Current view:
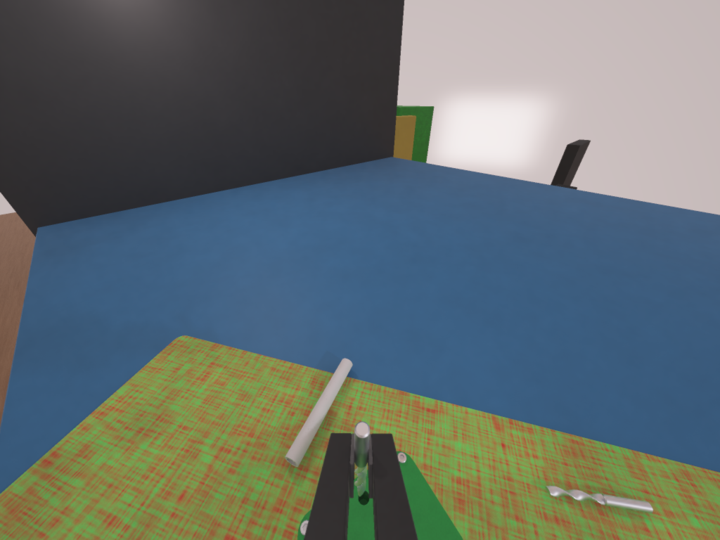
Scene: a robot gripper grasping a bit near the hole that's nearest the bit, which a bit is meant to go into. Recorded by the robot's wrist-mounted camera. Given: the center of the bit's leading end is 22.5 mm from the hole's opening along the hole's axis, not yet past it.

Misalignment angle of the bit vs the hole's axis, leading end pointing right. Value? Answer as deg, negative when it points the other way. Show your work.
Leading end at (360, 489)
50 mm back along its center line: (361, 441)
If it were straight, that would be at (360, 444)
The difference has a component of 1.4 px right
At about 2.55 px/mm, that's 1.4 / 2.55 = 0.5 mm
Its top leans asin(0.5 / 50) = 1° that way, so its leading end points left
=> -1
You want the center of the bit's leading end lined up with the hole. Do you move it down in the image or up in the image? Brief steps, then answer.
Leading end at (360, 489), hole at (363, 497)
Gap along the axis ≈ 22.5 mm
Pushed straight in, it lands at (359, 503)
Its miss has a component of 5.9 px down in the image
Scale that way ≈ 2.36 px/mm
Offset = 5.9 / 2.36 = 2.5 mm
=> up
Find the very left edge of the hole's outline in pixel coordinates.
(358, 497)
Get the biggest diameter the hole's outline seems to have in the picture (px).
15
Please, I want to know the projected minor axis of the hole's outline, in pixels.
11
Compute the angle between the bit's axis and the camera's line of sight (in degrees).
16
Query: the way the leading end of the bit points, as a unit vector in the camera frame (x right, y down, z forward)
[-0.01, 0.84, 0.54]
